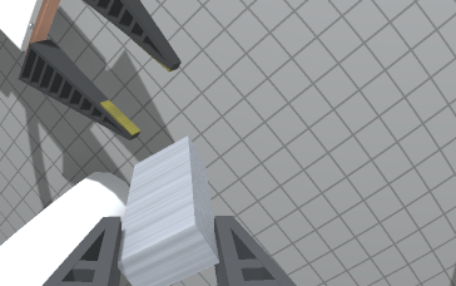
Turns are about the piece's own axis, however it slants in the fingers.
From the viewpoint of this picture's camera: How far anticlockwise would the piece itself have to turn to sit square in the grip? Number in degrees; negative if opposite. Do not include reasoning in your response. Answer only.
-30
